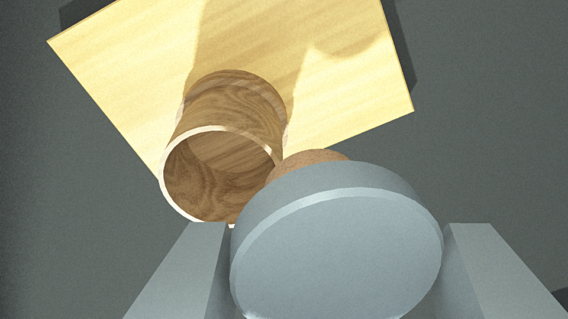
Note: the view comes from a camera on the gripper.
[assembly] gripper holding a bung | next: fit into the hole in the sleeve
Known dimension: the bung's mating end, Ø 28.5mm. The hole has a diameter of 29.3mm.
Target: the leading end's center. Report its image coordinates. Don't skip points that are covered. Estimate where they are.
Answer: (312, 191)

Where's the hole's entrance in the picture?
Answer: (221, 181)

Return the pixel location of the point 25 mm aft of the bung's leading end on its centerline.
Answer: (337, 270)

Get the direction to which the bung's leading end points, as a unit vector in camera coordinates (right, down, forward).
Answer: [-0.12, -0.51, 0.85]

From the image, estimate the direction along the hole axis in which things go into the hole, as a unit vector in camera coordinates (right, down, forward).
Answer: [-0.02, -0.52, 0.85]

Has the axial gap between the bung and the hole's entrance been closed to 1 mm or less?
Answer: No

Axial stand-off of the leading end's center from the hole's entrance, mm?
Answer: 5.2 mm

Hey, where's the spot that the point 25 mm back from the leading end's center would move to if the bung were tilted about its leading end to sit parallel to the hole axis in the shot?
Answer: (324, 272)

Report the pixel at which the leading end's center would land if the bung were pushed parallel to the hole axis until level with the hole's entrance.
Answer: (311, 179)

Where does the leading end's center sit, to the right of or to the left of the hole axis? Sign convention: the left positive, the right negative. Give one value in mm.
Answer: -22.9

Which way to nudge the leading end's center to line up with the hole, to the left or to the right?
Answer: Left

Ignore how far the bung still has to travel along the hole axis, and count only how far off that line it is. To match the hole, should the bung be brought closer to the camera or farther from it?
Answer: Farther

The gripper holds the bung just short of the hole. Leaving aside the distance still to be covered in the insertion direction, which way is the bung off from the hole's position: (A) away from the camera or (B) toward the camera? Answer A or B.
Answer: B

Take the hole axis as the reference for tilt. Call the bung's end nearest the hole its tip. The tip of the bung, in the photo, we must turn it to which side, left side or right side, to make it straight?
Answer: right

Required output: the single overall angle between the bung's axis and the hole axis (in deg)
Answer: 5 deg
